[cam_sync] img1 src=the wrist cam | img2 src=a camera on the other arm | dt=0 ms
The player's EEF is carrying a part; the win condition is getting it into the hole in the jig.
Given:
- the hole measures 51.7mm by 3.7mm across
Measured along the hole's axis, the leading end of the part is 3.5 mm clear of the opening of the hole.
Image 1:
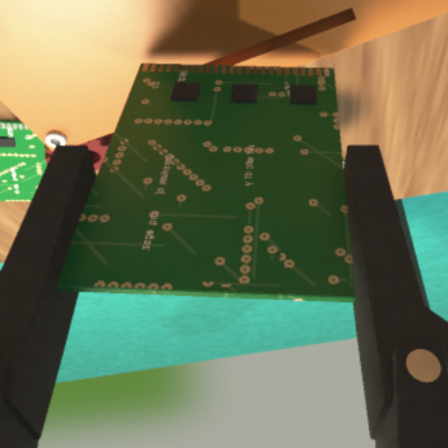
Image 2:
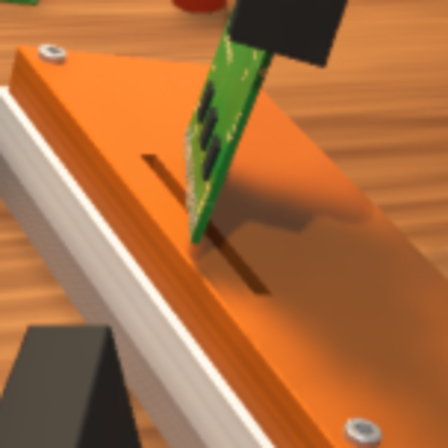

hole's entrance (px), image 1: (258, 49)
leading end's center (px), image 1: (237, 67)
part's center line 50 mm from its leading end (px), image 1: (216, 208)
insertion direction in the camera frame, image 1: [0.00, -0.72, 0.70]
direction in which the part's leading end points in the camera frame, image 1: [0.05, -0.65, 0.76]
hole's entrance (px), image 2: (202, 220)
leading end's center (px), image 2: (190, 188)
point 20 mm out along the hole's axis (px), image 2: (230, 125)
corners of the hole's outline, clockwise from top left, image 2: (138, 153), (155, 154), (273, 295), (255, 295)
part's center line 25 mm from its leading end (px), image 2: (236, 68)
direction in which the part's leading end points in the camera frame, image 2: [-0.42, 0.83, 0.38]
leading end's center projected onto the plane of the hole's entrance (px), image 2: (185, 204)
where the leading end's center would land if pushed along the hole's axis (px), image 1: (237, 59)
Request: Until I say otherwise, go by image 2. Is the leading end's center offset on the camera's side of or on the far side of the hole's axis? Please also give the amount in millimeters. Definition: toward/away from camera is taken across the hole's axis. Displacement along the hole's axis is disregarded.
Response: far side, 5 mm
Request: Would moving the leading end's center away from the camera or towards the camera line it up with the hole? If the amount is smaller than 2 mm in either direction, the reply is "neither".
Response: towards
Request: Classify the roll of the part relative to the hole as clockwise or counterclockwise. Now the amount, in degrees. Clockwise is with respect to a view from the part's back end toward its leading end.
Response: clockwise, 24°
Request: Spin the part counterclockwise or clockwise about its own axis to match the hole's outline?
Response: counterclockwise
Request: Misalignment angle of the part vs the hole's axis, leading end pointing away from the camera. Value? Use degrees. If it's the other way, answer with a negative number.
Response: -3
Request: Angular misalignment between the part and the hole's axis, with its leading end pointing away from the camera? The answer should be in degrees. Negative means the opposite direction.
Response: -3
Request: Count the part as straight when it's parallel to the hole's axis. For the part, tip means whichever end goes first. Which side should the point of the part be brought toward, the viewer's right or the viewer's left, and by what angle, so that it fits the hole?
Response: The viewer's right, 5°
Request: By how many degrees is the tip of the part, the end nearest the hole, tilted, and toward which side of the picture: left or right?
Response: 5° to the left
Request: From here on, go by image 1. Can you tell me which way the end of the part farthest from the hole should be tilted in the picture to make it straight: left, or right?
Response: Right
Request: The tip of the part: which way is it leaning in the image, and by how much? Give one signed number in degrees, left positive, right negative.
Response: -3°
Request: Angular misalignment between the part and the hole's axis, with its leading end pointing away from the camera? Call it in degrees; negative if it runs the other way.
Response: +5
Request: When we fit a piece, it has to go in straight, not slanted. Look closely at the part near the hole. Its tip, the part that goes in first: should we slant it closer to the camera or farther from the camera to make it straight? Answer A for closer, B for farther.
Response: A
